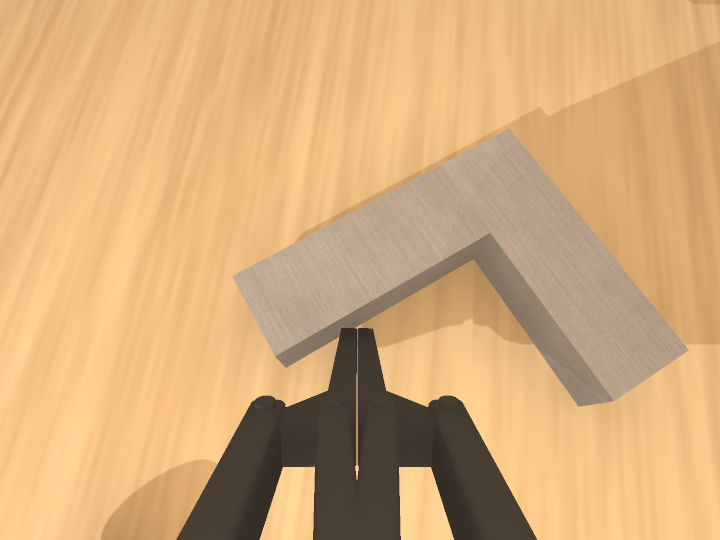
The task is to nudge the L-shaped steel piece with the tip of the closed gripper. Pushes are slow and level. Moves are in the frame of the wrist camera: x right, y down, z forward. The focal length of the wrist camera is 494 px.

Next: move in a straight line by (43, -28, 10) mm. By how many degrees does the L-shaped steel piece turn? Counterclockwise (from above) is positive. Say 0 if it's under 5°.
0
